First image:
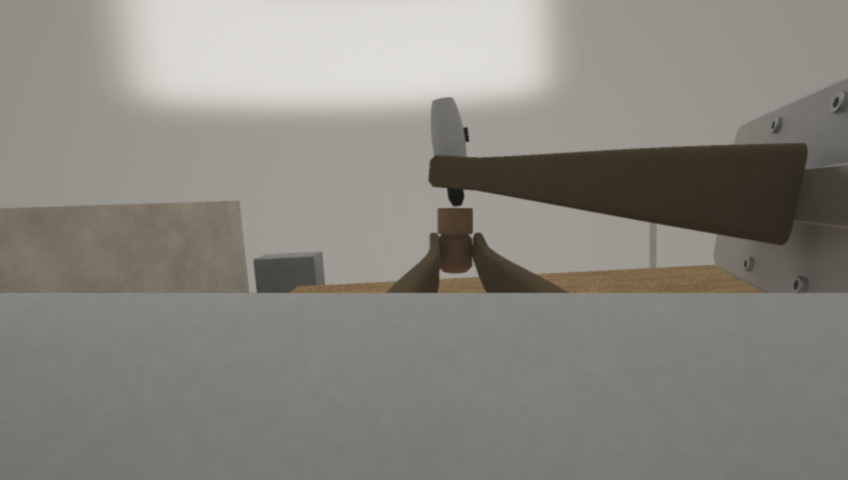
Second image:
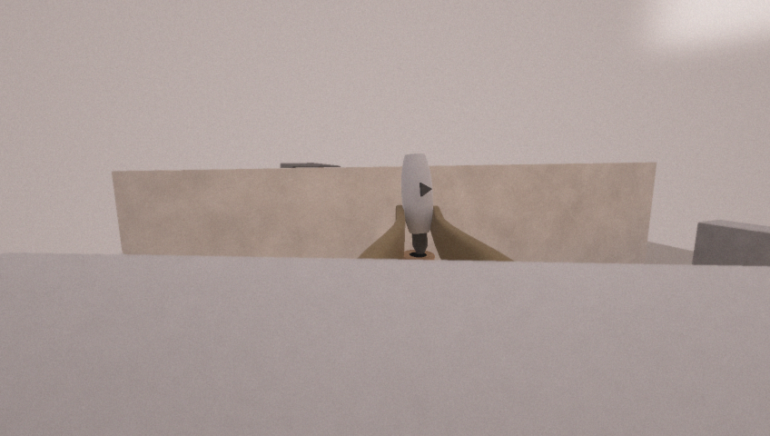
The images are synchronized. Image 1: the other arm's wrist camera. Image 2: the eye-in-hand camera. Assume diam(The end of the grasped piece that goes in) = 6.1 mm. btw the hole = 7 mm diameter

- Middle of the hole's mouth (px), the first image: [455, 208]
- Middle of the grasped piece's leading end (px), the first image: [457, 206]
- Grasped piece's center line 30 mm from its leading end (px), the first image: [446, 125]
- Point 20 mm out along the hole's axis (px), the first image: [455, 154]
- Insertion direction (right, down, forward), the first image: [0.00, 0.99, 0.11]
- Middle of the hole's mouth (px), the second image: [418, 254]
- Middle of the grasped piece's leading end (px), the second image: [420, 253]
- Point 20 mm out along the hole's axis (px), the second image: [419, 205]
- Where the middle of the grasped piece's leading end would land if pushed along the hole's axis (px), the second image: [420, 255]
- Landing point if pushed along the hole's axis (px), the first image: [457, 208]
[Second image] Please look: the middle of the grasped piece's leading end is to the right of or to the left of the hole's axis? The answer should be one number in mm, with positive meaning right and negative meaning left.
1
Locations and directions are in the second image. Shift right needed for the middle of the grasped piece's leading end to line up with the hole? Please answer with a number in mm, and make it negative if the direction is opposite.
-1
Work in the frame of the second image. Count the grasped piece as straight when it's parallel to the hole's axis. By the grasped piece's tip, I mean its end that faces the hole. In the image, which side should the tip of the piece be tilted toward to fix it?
Left
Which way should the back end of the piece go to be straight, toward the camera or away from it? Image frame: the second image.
Toward the camera, by 7°.
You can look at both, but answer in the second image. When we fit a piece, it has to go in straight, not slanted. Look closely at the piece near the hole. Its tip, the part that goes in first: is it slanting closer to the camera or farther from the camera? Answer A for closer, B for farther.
A
